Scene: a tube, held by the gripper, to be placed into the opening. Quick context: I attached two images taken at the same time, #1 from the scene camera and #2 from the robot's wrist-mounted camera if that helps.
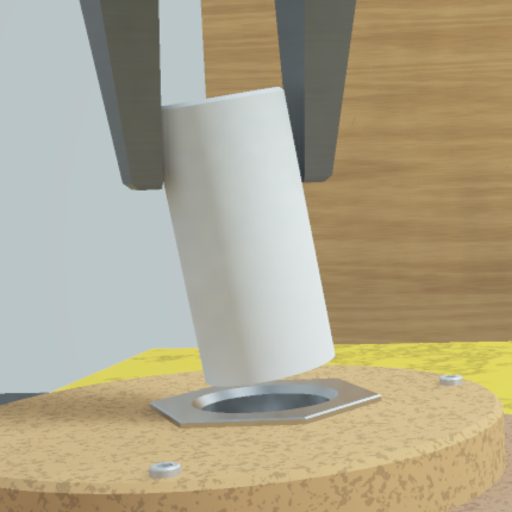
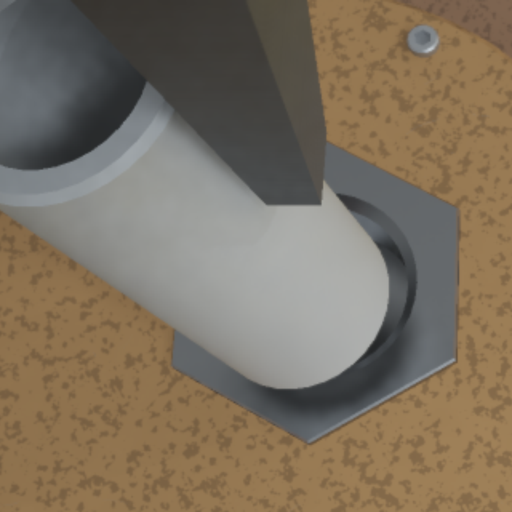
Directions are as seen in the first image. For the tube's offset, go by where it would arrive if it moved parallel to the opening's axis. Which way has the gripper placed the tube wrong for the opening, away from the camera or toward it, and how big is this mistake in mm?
Toward the camera, 6.1 mm.
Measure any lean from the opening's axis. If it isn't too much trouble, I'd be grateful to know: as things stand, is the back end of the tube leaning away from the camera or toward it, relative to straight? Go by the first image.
Toward
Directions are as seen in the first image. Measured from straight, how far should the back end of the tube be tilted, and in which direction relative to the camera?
2°, away from the camera
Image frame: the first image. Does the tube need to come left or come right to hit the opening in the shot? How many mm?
Left, 1.6 mm
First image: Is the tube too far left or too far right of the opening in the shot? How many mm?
Right, 1.6 mm
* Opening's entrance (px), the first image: (265, 397)
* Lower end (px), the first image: (270, 367)
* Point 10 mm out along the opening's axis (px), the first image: (263, 358)
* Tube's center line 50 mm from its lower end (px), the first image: (230, 167)
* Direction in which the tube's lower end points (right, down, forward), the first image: [0.16, 0.98, 0.15]
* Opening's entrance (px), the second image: (316, 284)
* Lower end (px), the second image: (299, 299)
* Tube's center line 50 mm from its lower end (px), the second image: (136, 149)
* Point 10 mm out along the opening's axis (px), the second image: (301, 261)
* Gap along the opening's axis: 8.7 mm
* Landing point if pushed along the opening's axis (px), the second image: (312, 317)
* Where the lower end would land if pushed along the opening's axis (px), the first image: (272, 402)
